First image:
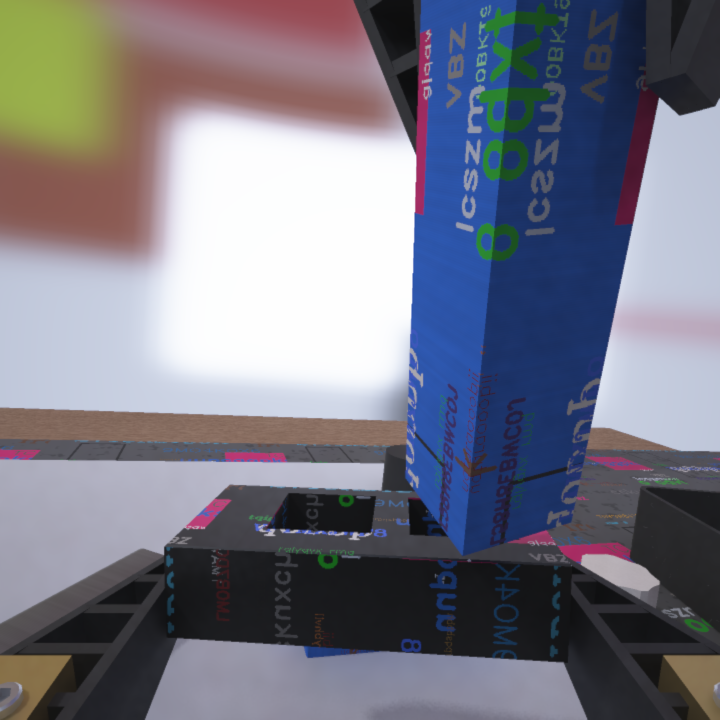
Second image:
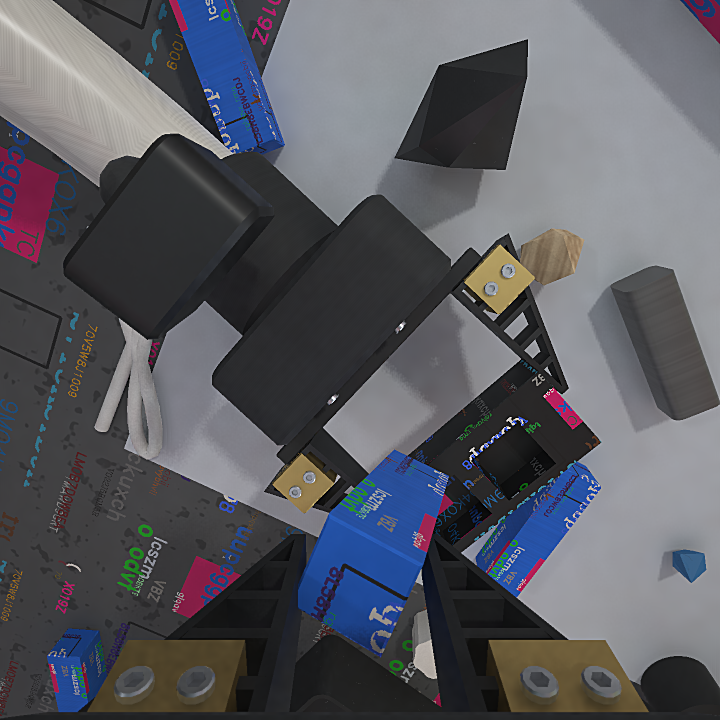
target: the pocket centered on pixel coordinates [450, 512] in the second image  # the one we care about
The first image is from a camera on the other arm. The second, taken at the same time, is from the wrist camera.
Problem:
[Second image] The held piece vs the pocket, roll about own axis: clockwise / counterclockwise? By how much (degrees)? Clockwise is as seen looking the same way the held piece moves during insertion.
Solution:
counterclockwise, 25 degrees

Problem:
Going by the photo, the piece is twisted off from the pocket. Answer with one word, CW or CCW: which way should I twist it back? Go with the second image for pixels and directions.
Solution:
CW

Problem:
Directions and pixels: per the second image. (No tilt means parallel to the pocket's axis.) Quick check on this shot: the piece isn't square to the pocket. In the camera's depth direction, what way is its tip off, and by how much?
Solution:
Away from the camera, 18°

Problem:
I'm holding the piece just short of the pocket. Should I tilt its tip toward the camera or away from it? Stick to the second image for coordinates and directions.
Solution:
Toward the camera.

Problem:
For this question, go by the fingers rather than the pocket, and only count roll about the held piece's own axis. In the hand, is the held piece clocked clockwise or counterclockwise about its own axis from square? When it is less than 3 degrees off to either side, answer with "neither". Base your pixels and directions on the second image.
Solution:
clockwise

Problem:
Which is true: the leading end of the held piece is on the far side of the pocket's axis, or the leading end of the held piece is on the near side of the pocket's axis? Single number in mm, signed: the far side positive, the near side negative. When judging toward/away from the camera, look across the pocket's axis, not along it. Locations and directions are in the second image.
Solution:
-19.8

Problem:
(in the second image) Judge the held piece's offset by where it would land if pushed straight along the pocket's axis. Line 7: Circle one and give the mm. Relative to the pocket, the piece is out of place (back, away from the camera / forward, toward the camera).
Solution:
Forward, toward the camera, 19.8 mm

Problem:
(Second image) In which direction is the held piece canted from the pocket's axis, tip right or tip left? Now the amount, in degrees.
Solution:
right, 9 degrees

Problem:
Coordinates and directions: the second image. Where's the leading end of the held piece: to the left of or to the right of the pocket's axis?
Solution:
left

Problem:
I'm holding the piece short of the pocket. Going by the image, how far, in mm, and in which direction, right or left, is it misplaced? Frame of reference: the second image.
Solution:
11.8 mm, left

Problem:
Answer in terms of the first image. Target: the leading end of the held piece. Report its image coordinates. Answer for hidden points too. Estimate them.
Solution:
[482, 501]

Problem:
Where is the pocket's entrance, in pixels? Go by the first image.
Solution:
[458, 516]

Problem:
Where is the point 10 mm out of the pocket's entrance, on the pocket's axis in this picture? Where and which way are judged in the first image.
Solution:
[459, 471]

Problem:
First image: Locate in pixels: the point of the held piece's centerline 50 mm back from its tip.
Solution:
[517, 194]

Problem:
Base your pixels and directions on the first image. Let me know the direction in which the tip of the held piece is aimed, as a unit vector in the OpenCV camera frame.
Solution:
[0.01, 0.91, 0.41]

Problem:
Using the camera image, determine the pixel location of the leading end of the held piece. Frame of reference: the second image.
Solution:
[409, 488]

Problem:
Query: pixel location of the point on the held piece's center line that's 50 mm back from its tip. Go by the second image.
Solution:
[380, 540]

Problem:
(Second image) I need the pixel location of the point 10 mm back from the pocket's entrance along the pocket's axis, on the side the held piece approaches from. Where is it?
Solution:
[455, 528]

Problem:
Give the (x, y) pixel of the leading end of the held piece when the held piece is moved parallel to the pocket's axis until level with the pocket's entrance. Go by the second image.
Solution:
[406, 472]

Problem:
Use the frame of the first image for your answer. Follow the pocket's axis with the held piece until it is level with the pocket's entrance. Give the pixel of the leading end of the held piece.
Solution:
[480, 568]

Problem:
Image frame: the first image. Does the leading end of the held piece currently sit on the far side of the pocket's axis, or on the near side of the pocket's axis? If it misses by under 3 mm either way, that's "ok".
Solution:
near side

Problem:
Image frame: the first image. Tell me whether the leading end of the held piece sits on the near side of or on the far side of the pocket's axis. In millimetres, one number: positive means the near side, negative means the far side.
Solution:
22.6
